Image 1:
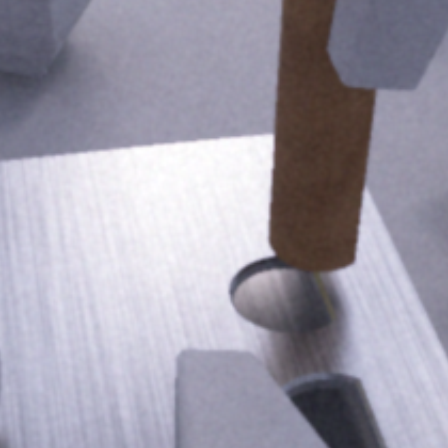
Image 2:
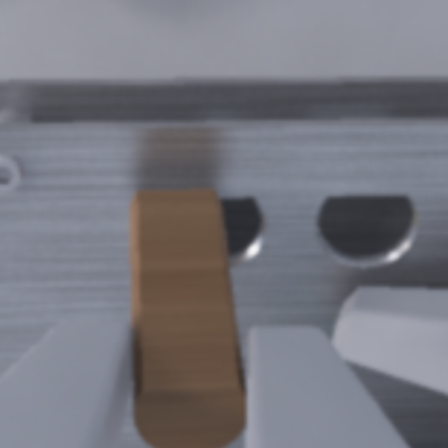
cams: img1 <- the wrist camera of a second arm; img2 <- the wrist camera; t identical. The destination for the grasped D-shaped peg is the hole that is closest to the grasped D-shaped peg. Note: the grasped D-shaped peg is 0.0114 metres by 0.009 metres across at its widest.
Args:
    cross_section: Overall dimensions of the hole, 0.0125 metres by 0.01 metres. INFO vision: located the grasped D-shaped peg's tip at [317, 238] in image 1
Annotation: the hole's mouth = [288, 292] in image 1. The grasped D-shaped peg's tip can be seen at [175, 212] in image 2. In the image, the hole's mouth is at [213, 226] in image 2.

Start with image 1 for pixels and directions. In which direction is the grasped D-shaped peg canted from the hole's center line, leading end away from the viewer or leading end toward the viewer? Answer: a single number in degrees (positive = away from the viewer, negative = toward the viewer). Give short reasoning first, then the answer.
If it were straight, the grasped D-shaped peg would be seen about 52° from end-on
It's seen about 49° from end-on
Its tail end leans 52 - 49 = 3° toward the viewer, so its leading end points away from the viewer
Answer: +3
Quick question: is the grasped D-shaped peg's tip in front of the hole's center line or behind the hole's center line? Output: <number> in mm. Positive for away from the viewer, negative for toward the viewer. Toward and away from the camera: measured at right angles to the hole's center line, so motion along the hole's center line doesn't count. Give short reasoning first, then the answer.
Image 1: leading end at [317, 238], hole at [288, 292]
Image 2: leading end at [175, 212], hole at [213, 226]
Let g be the gap along the axis, d the offset away from image 1's camera, and s the offset to the right in image 1
s ≈ 2.8 mm
In image 1 it looks 6.4 mm out along the axis: 0.76 g + 0.65 d - 0.01 s = 6.4
In image 2 it looks -4.6 mm across the axis (right is positive): -0.95 d + 0.3 s = -4.6
Solving: g = 3.6 mm, d = 5.7 mm
Answer: +5.7
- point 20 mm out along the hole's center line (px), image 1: [298, 145]
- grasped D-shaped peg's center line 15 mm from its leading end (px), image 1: [327, 132]
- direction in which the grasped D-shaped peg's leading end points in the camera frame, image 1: [0.00, 0.75, 0.66]
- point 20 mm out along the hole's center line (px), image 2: [216, 320]
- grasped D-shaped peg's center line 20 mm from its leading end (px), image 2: [183, 309]
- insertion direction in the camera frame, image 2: [-0.06, -0.53, 0.84]
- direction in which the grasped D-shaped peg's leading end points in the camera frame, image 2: [-0.11, -0.54, 0.84]
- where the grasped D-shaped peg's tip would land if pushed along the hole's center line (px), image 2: [175, 197]
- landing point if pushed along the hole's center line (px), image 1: [315, 262]
